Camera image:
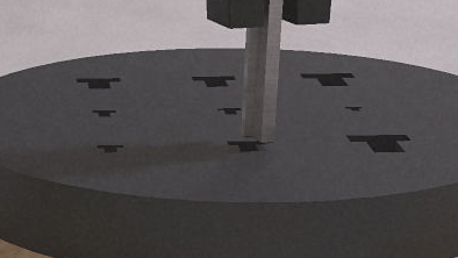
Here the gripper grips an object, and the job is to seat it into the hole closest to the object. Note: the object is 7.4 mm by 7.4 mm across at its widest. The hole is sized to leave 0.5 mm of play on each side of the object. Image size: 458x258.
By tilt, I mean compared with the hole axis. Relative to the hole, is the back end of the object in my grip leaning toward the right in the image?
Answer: Yes
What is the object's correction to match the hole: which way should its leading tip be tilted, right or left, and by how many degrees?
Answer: Right, 2 degrees
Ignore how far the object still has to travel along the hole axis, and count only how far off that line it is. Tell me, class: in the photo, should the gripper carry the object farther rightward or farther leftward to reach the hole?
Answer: It should carry it farther leftward.
